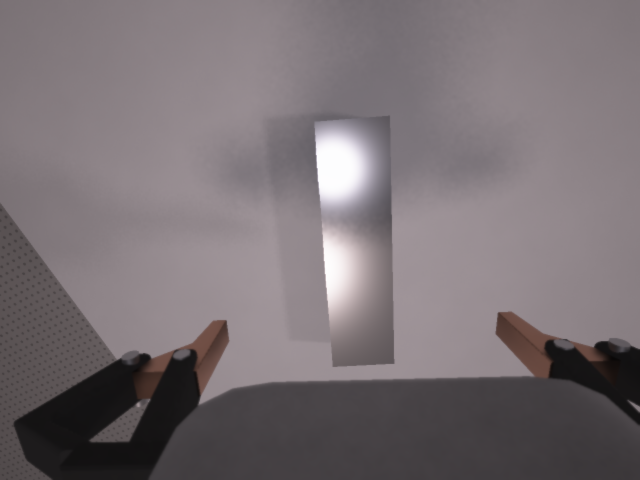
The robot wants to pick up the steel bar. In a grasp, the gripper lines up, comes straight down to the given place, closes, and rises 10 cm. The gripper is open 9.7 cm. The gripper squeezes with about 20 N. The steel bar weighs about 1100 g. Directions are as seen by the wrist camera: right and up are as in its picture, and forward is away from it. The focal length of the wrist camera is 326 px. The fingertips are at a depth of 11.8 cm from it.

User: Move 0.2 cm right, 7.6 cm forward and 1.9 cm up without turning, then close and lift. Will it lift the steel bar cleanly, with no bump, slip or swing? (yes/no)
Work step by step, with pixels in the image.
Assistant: Open fingertips: (267, 264) and (431, 258)
Their height above the table: 1.5 cm
Way in: clear.
The fingers overlap it by 1.1 cm from their tips.
Width at the pads: 3.7 cm
Once gripped, the pads press on it head-on.
Weight: about 1100 g
Center of mass: (356, 248), 0.8 cm horizontally from the middle of where it's gripped
The pads can hold that.
Answer: yes

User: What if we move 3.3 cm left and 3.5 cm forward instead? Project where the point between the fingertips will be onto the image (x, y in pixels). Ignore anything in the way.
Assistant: (280, 307)

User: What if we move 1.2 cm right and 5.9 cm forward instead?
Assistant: (369, 298)
